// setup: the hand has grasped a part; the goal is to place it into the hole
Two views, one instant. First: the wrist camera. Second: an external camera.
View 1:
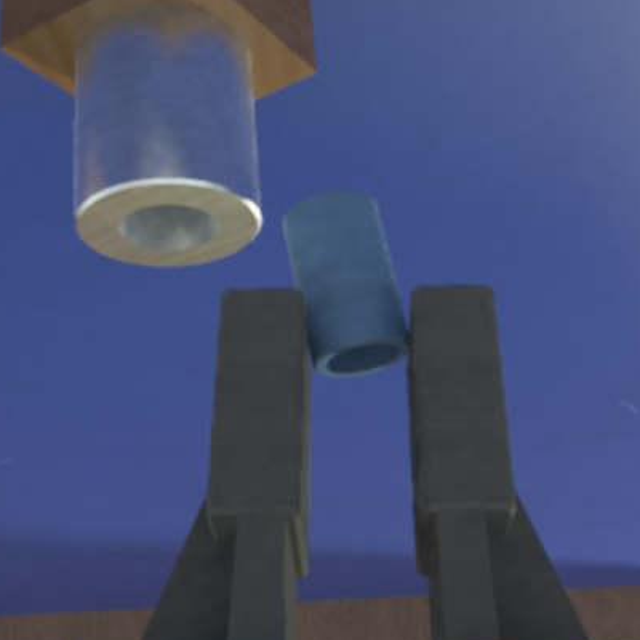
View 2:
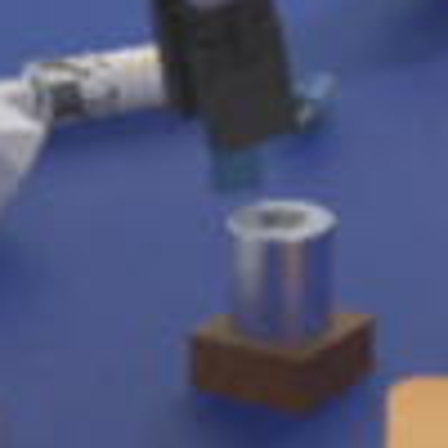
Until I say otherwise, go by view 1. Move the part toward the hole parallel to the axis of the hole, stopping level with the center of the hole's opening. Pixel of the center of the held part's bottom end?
[329, 209]
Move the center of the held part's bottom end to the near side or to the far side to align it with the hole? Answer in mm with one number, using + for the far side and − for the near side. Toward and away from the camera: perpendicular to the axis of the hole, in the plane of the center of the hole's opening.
2.5
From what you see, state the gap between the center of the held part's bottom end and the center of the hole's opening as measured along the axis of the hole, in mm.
0.7 mm
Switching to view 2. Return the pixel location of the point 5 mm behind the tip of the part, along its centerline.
[234, 162]
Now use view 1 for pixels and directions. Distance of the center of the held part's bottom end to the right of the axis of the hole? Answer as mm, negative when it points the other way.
17.1
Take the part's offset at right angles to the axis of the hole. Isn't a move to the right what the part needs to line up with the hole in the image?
No
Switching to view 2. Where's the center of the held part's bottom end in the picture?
[235, 187]
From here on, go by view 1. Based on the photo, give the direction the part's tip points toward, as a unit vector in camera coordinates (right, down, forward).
[-0.21, -0.91, 0.36]
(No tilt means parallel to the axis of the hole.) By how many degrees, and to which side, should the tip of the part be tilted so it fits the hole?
7° to the right
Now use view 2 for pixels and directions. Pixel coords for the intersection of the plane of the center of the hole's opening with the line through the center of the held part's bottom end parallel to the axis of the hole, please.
[235, 191]
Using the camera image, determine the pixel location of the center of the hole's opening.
[280, 218]
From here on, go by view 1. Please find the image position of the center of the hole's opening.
[169, 228]
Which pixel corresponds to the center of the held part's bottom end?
[329, 215]
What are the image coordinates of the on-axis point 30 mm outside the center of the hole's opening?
[177, 504]
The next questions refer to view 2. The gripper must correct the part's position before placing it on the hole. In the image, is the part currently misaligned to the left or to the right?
To the left
